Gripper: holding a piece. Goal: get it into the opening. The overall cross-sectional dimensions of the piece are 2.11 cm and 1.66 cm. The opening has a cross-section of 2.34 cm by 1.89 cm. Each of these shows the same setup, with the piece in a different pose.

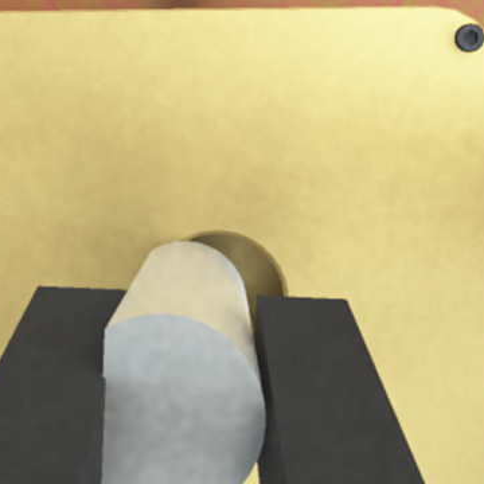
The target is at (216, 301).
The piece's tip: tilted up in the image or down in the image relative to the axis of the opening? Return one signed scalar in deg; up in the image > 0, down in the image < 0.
-3
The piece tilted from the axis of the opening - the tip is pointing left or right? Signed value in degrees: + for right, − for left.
1
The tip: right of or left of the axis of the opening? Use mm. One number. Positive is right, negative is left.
-5.5
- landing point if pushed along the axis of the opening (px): (184, 300)

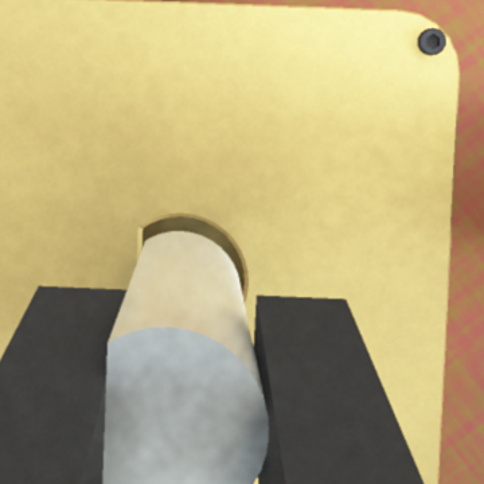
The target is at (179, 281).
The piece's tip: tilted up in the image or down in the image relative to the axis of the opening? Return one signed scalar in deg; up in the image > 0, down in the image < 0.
0
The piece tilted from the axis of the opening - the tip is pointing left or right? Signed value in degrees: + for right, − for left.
0
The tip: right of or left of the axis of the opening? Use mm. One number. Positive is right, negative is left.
0.0
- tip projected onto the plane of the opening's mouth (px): (179, 281)

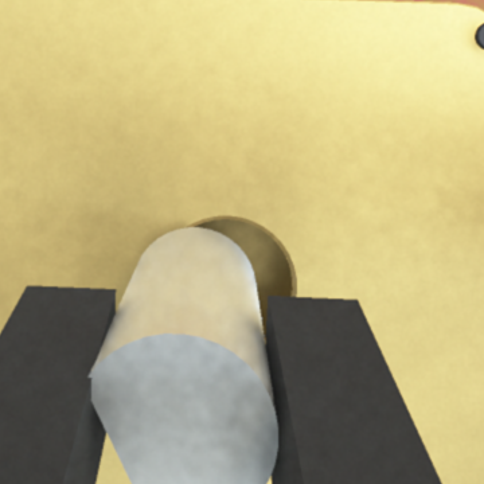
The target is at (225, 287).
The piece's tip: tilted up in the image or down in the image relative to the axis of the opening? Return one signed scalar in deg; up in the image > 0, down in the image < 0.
1
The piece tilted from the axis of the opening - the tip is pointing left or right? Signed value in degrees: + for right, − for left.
1
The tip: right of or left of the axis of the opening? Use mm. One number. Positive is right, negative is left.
-5.4
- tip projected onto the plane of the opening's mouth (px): (194, 286)

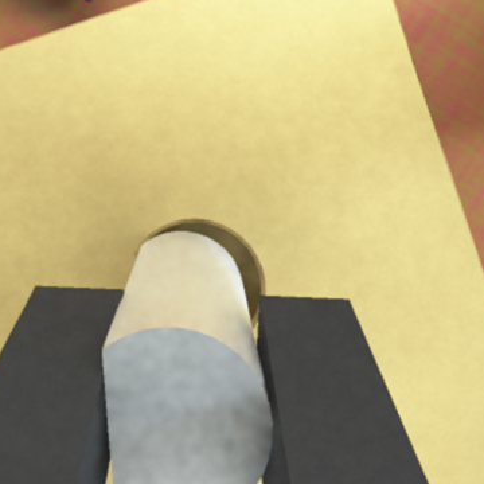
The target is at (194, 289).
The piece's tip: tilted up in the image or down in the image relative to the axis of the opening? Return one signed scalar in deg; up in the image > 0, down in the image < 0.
1
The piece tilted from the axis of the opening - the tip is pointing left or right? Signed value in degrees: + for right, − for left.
0
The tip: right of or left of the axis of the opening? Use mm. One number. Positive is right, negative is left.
-2.2
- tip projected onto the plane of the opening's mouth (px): (181, 289)

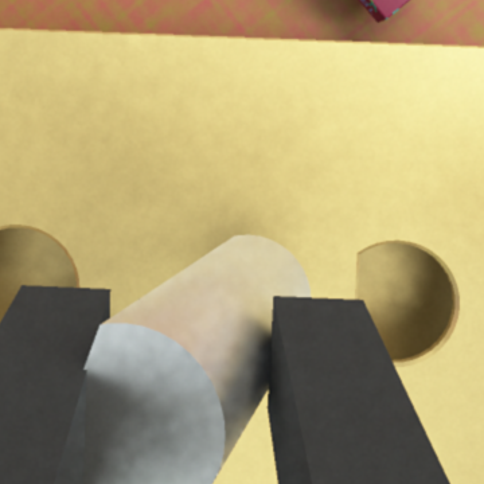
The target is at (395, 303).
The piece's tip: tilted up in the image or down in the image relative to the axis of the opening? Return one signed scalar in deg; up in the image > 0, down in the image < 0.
0
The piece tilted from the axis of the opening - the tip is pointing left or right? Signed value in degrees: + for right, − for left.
14
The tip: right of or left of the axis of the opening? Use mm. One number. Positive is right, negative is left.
-29.5
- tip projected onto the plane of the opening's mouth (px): (242, 271)

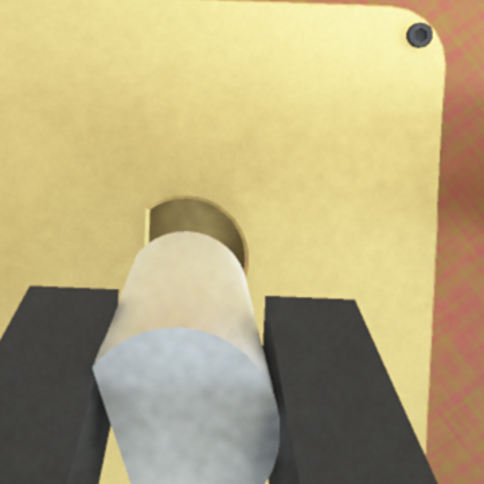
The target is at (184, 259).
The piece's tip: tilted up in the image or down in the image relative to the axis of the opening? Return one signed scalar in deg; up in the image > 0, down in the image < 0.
0
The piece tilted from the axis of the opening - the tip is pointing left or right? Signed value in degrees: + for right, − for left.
0
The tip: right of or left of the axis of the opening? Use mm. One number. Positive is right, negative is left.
0.5
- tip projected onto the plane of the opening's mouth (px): (187, 269)

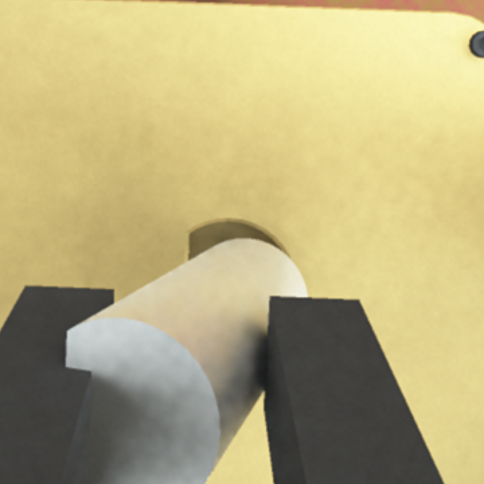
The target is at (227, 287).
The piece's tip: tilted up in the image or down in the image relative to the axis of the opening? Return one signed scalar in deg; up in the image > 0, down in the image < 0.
-1
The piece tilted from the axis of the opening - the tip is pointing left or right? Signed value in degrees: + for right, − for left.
14
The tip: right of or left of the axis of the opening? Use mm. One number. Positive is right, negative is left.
2.8
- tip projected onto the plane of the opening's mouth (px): (243, 290)

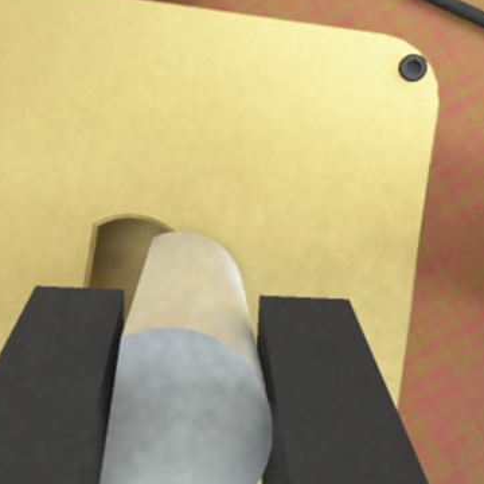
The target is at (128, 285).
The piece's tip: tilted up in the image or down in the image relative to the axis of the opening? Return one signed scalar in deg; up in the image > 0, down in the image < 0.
7
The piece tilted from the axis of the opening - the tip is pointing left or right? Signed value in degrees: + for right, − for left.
-3
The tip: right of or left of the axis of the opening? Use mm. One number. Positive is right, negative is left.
9.2
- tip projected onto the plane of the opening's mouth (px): (181, 291)
